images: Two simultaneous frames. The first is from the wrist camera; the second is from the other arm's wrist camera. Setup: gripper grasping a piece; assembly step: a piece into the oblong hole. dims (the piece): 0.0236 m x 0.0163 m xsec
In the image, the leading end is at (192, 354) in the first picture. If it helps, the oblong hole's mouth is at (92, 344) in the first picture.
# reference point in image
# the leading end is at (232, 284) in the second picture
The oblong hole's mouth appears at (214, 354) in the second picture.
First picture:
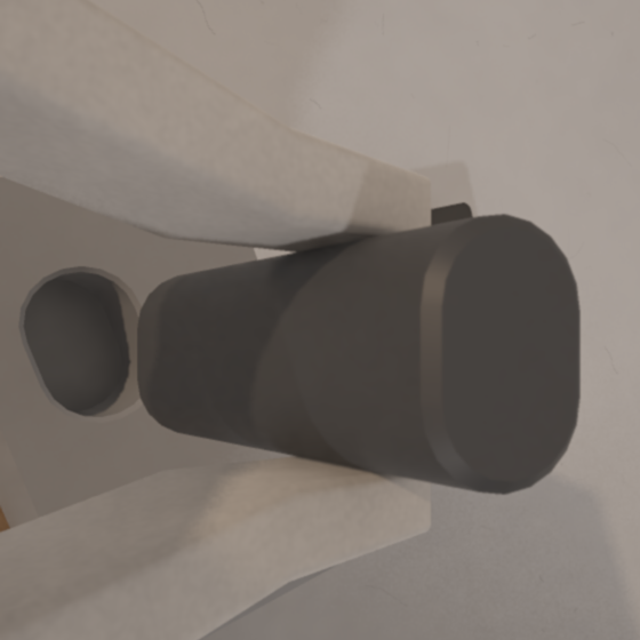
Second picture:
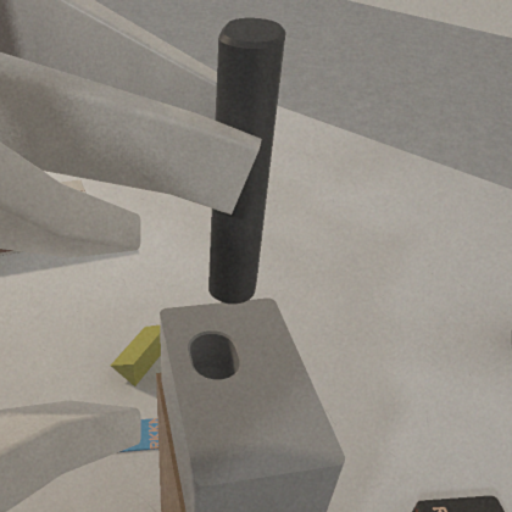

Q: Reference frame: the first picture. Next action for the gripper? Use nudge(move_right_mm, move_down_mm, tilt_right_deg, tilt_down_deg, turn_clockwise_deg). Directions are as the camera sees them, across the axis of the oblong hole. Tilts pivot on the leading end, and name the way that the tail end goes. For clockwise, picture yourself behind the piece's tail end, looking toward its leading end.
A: nudge(-5.0, -1.7, 0, 0, -21)
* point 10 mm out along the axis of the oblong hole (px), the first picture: (107, 344)
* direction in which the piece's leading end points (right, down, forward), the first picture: [-0.61, 0.00, 0.79]
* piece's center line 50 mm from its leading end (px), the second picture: (243, 149)
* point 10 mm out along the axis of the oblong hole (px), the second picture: (215, 336)
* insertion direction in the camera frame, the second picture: [-0.04, 0.73, 0.68]
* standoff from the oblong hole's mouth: 37.3 mm
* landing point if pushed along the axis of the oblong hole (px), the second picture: (226, 359)
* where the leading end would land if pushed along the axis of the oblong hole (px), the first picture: (122, 354)
